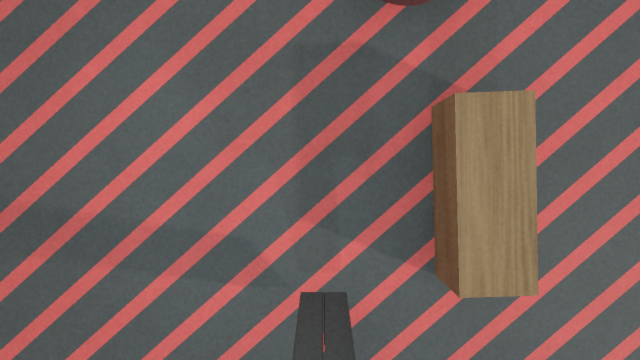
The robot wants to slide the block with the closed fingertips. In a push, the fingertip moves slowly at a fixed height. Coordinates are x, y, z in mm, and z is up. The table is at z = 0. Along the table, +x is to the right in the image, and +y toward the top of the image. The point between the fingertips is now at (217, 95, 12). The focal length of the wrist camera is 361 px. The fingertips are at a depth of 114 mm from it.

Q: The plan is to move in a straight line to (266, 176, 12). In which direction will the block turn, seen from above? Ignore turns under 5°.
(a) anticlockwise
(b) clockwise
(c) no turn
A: b
